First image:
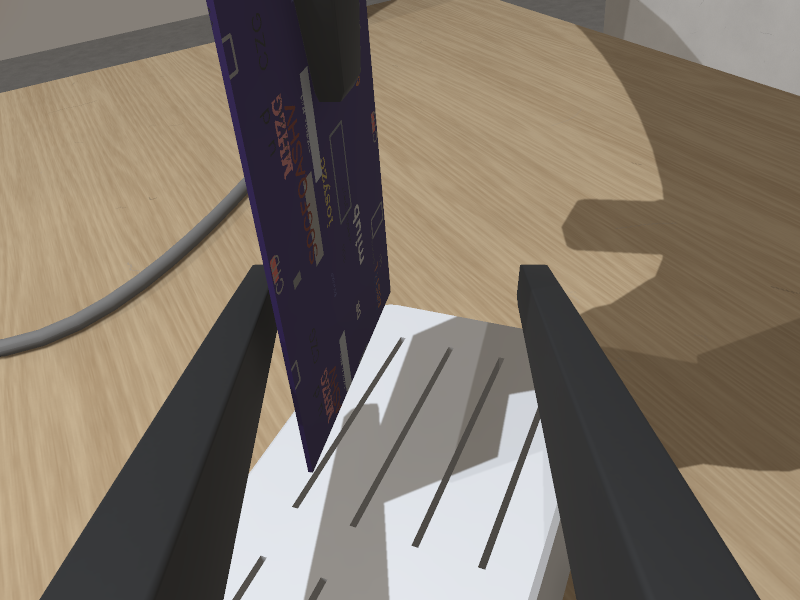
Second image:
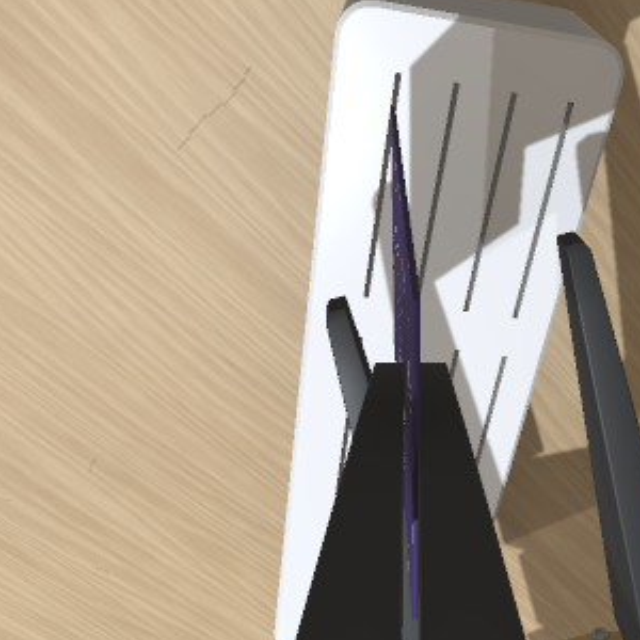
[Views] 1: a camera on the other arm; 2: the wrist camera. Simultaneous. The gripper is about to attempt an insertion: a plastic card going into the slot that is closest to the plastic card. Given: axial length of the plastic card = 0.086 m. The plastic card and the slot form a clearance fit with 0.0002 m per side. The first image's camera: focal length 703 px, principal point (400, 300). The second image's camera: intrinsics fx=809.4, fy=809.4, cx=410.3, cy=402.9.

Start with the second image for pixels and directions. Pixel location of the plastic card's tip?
(394, 233)
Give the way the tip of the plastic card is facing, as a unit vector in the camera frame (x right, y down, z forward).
[-0.05, -0.56, 0.83]
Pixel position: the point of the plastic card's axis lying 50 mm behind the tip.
(404, 346)
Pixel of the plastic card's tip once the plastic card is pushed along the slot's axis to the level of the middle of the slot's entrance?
(394, 206)
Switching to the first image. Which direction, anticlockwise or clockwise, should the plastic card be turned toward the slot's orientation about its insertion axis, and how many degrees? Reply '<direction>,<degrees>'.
clockwise,9
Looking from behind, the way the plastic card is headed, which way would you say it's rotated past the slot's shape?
Counterclockwise.
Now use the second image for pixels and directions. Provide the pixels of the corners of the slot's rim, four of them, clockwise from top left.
(394, 76), (401, 77), (369, 294), (363, 293)
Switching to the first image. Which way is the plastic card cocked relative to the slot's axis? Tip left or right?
Left
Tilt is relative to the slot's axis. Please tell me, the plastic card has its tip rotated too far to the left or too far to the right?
Too far to the left.
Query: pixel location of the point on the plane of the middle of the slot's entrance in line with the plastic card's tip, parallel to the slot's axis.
(365, 424)
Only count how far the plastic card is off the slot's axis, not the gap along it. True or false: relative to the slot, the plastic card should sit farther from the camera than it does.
True
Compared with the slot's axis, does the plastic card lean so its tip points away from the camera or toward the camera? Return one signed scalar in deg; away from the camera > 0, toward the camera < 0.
1
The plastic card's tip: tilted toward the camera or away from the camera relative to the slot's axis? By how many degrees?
Away, 1°
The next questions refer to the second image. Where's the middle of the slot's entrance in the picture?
(381, 194)
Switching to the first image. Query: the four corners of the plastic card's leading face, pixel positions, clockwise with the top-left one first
(385, 295), (389, 296), (315, 467), (311, 466)
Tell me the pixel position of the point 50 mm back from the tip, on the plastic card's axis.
(325, 147)
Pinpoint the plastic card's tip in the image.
(355, 369)
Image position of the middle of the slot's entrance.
(355, 412)
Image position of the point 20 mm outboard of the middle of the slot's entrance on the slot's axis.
(342, 345)
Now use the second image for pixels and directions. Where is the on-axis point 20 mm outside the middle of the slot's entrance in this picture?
(379, 225)
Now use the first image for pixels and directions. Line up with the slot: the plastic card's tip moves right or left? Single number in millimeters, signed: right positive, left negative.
-2
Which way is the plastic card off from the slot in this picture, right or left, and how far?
Right, 2 mm
